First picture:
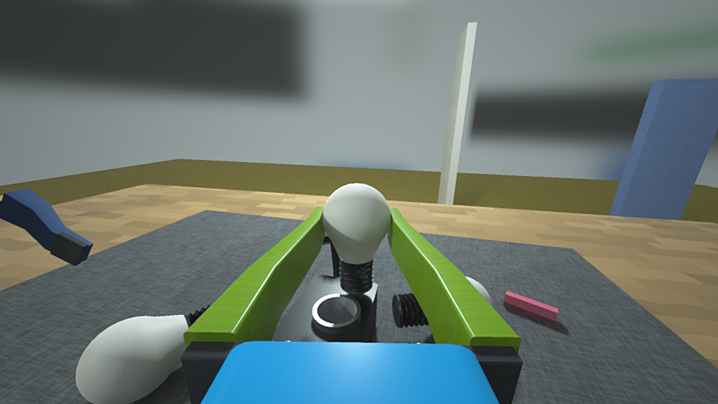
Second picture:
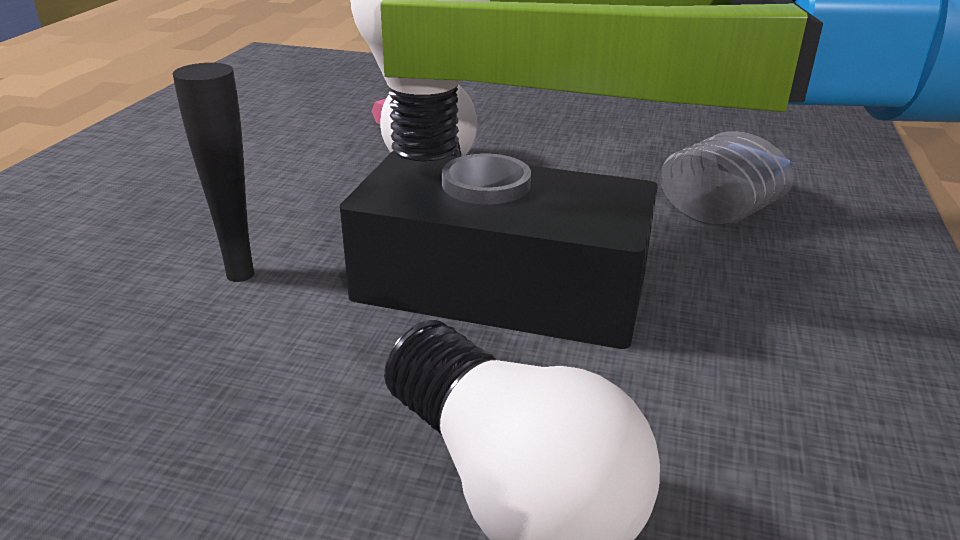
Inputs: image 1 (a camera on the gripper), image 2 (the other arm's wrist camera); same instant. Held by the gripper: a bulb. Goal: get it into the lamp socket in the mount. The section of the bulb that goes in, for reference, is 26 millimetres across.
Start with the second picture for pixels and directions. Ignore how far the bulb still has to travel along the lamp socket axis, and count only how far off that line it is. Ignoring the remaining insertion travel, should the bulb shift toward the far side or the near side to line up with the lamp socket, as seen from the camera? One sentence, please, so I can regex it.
It should shift toward the near side.
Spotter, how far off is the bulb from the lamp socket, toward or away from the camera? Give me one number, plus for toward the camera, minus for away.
-14.9 mm
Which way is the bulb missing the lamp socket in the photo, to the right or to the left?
It's missing it to the left.
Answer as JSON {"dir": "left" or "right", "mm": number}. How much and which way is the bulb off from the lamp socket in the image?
{"dir": "left", "mm": 22.9}
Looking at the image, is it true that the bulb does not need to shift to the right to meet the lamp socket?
No
